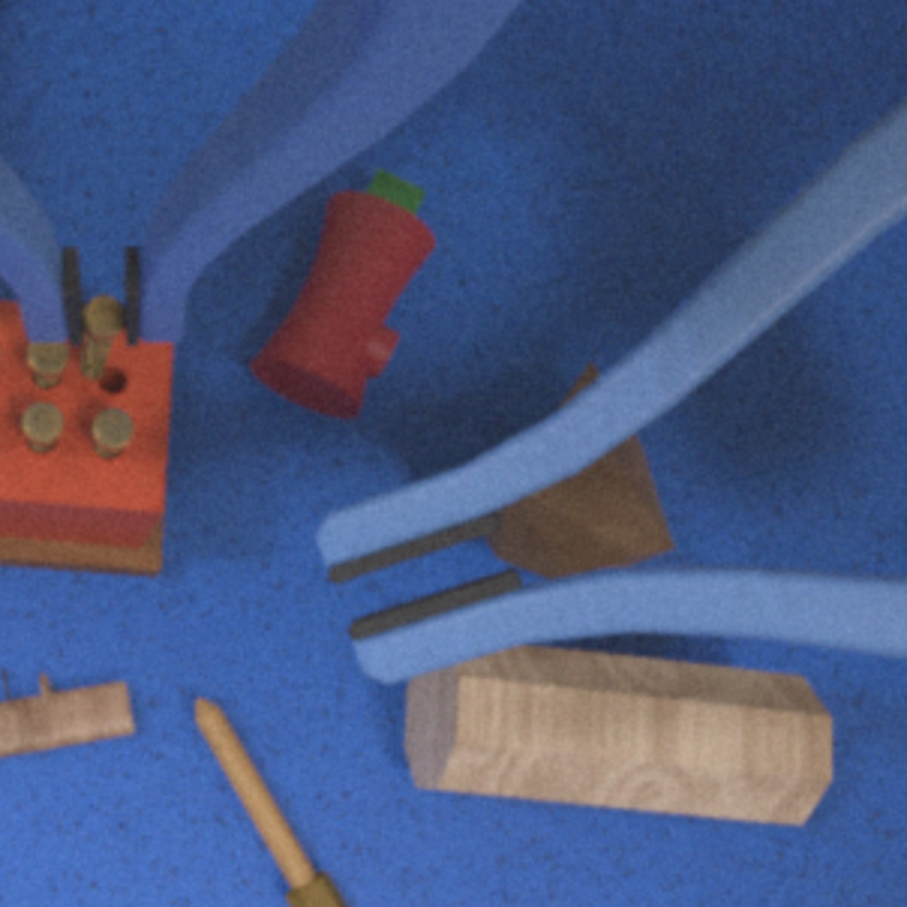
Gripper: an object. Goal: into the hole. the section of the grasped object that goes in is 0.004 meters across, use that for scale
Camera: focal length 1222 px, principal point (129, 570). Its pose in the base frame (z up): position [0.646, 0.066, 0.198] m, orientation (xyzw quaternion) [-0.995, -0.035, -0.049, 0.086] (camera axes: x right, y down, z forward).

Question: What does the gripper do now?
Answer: Shift the object 3.5 mm to the right and 0.8 mm toward the viewer. Then push it straight in.
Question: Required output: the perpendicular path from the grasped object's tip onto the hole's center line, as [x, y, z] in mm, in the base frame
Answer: [3.3, -1.4, 0.0]
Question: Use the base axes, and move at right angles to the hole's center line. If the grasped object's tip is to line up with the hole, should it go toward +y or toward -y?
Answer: -y
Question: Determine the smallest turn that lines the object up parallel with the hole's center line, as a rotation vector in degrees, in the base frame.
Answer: [0, 0, 0]
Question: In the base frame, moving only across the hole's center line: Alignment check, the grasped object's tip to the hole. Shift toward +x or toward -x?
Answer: +x
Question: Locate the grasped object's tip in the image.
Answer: (92, 368)
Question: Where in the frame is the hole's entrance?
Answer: (112, 379)
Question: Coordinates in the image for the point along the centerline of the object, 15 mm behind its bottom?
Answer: (100, 335)
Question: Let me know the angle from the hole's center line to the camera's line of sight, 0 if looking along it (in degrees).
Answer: 19.2
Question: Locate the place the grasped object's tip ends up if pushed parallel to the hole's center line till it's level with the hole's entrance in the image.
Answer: (92, 369)
